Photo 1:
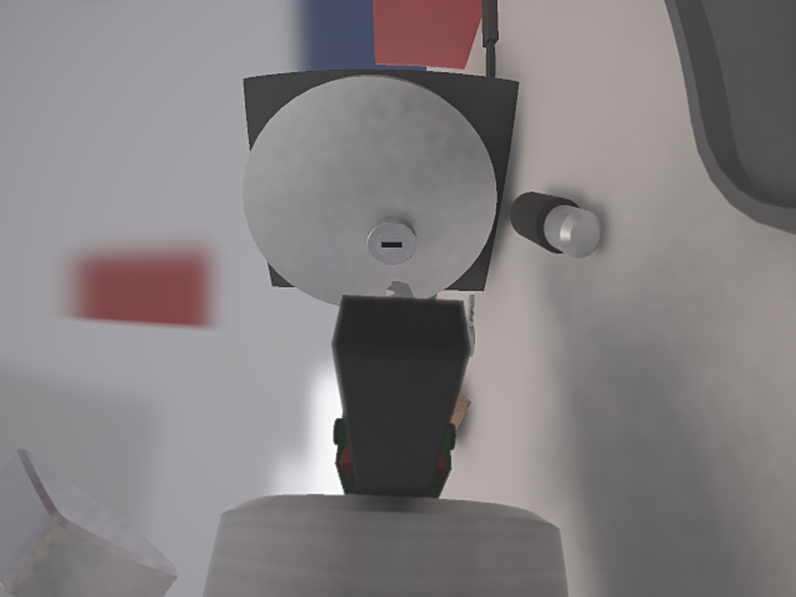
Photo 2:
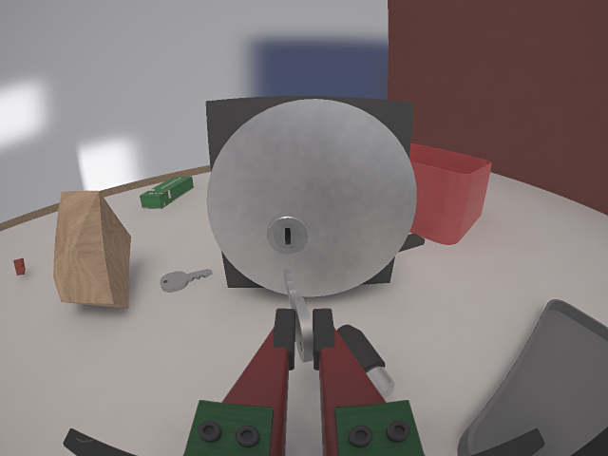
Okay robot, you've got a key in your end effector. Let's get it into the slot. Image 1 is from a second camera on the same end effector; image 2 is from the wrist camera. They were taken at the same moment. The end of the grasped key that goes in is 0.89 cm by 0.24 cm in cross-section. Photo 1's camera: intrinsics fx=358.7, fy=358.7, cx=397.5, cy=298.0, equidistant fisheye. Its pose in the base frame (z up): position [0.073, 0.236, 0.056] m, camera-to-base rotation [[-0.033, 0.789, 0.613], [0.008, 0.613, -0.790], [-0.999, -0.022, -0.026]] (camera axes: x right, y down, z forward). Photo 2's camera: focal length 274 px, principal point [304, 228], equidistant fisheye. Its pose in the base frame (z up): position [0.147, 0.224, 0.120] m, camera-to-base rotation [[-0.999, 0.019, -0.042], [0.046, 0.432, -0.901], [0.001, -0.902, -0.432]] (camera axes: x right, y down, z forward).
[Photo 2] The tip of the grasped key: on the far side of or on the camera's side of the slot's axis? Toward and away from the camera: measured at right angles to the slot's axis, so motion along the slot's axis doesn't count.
Far side
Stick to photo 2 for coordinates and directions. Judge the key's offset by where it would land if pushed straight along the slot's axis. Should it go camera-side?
Yes.
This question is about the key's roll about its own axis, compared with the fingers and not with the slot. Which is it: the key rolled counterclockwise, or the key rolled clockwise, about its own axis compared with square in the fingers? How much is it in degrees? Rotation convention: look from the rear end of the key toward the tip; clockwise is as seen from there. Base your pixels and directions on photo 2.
1° clockwise
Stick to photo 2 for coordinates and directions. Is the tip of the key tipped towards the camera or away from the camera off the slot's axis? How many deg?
8° towards
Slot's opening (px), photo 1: [391, 244]
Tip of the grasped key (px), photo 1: [395, 284]
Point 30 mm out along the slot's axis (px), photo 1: [391, 284]
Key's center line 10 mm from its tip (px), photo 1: [399, 296]
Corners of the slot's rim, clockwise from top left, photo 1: [381, 241], [402, 242], [402, 247], [381, 247]
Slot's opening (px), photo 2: [287, 236]
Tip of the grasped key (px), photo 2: [286, 271]
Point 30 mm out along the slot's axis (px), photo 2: [287, 269]
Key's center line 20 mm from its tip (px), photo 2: [295, 306]
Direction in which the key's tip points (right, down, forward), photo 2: [-0.22, -0.54, 0.81]
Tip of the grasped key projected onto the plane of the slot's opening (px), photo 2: [287, 238]
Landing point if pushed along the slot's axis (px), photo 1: [395, 245]
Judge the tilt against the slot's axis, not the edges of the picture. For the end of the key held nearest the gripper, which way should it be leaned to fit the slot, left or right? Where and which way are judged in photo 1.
left
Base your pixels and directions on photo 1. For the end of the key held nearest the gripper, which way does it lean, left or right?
right
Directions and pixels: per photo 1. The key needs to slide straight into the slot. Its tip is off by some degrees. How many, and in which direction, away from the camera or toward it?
10 degrees, away from the camera.
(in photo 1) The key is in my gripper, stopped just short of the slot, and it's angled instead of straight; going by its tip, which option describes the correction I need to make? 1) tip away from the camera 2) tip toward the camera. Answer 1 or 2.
2
